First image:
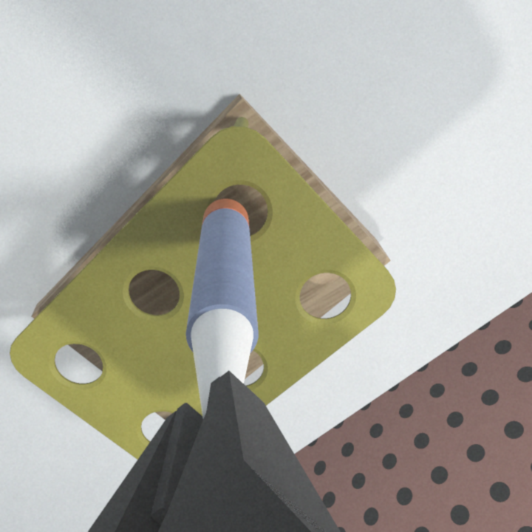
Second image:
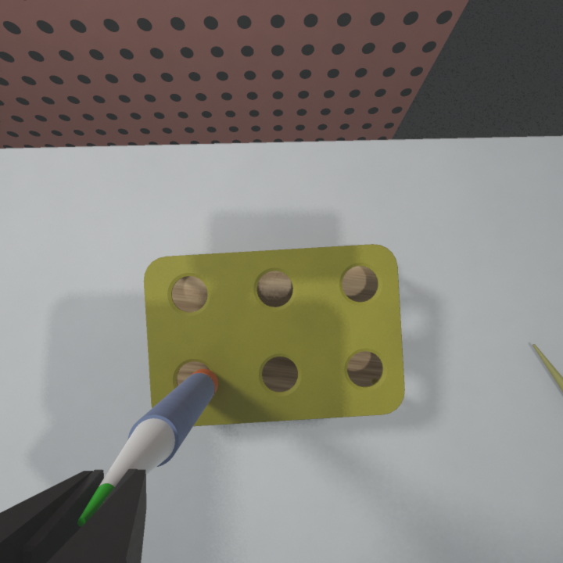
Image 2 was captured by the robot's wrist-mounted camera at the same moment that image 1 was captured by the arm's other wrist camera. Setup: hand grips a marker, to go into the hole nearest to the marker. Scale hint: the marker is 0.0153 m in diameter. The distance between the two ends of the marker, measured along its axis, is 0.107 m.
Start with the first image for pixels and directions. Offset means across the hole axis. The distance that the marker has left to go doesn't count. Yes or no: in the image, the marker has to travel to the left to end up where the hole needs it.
No

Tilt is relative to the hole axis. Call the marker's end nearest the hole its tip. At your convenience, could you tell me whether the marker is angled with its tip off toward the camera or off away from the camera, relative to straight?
Toward

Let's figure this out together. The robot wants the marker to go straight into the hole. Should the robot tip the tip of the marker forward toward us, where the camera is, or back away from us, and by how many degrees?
Back away from us, 3 degrees.

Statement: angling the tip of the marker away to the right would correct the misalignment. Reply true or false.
true

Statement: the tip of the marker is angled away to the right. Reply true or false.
false

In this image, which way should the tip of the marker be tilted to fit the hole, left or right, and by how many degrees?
Right, 4 degrees

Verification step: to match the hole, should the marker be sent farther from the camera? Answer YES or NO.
NO

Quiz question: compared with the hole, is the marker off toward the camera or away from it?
Away from it

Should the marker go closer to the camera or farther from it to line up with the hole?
Closer
